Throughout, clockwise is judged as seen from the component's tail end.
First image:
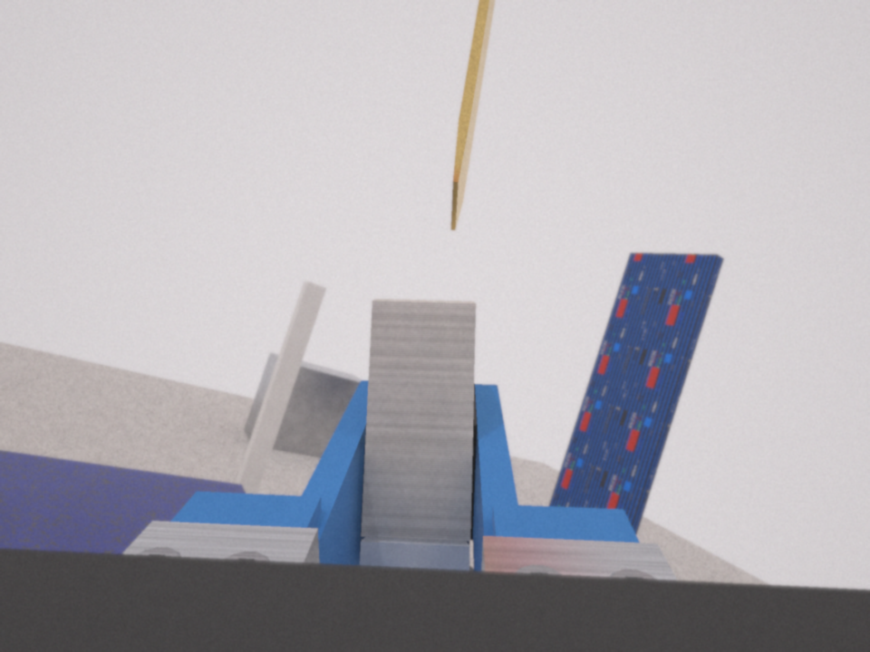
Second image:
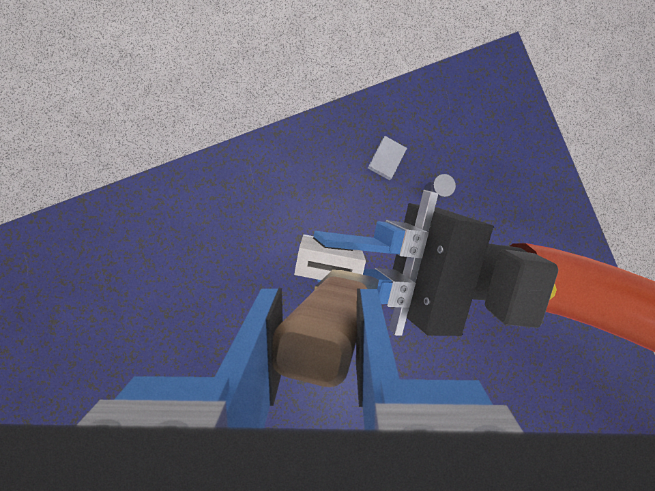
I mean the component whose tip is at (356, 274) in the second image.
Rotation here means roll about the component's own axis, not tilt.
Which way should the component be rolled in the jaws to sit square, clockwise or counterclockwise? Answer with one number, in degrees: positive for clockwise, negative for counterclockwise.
-11
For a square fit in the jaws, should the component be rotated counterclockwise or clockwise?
Counterclockwise
